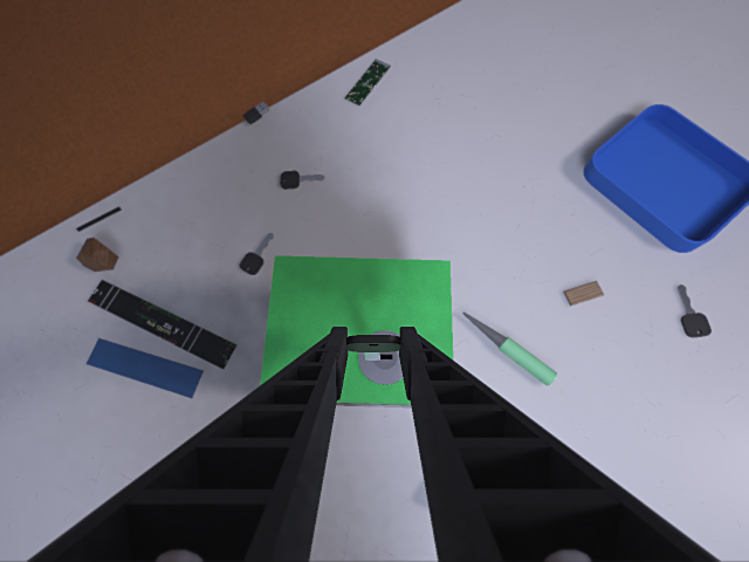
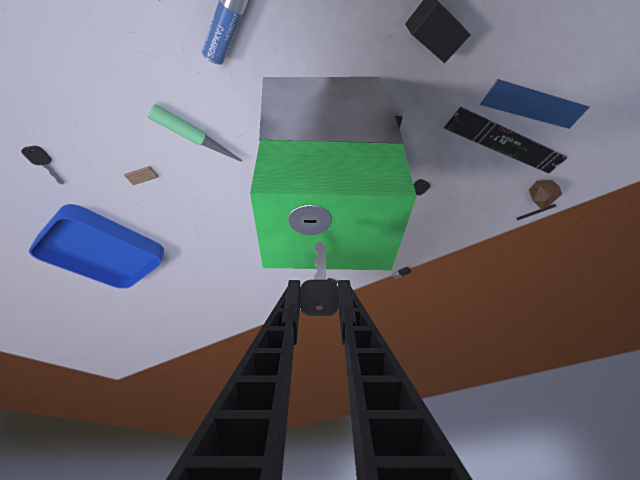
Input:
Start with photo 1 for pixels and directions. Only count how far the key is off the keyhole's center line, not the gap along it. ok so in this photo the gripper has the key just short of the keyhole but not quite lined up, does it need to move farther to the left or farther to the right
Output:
farther to the right

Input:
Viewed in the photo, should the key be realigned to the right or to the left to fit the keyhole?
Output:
Right

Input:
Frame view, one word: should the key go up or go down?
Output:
up
